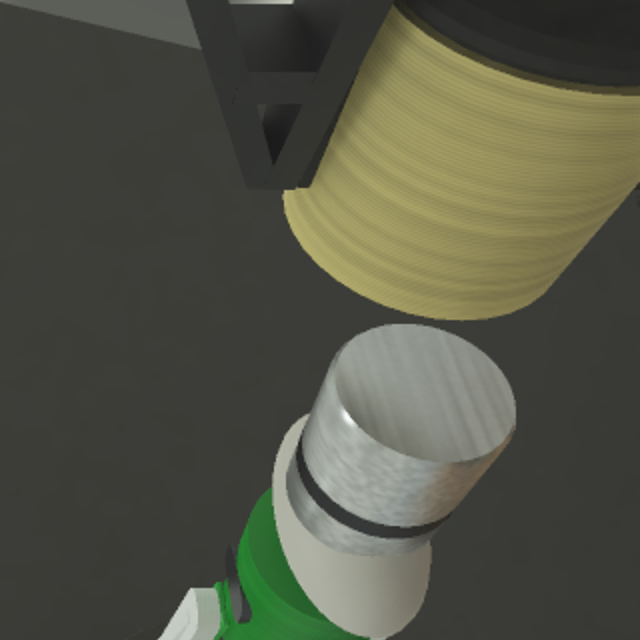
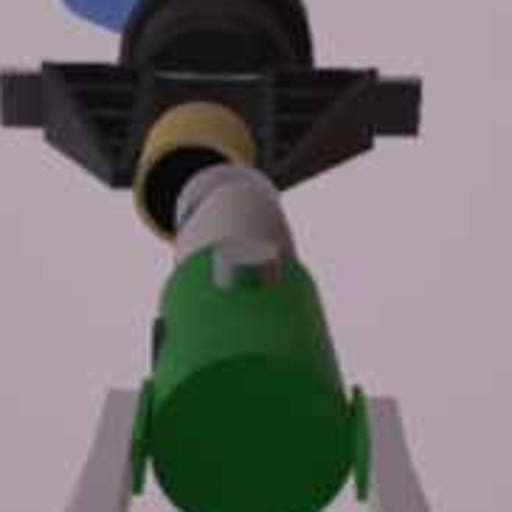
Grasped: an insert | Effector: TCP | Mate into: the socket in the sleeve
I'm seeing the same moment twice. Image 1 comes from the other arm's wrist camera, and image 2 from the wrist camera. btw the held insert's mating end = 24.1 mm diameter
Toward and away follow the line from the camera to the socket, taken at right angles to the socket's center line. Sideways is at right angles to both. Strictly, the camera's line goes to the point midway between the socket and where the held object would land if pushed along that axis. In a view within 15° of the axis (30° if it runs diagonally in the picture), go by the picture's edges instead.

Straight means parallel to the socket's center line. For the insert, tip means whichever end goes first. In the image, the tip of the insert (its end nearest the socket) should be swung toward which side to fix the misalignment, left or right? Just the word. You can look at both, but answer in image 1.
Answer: right
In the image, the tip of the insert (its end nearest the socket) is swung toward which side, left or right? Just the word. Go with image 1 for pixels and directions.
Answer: left
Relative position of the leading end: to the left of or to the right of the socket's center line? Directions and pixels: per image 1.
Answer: Right
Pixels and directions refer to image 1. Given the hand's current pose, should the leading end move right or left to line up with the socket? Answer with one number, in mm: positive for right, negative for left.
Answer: -12
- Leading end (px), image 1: (422, 388)
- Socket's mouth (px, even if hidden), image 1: (419, 214)
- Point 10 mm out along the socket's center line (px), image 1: (385, 271)
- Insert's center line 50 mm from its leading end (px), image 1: (330, 543)
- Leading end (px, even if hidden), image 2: (229, 212)
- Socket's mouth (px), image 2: (194, 193)
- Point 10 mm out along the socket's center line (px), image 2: (191, 209)
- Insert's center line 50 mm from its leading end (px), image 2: (239, 314)
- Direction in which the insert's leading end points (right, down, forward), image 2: [-0.05, -0.26, 0.96]
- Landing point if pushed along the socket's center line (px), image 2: (233, 170)
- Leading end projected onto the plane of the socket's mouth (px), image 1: (525, 257)
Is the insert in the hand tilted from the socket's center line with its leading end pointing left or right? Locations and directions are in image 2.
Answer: Left
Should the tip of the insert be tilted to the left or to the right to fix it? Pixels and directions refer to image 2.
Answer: The tip should be tilted to the right.
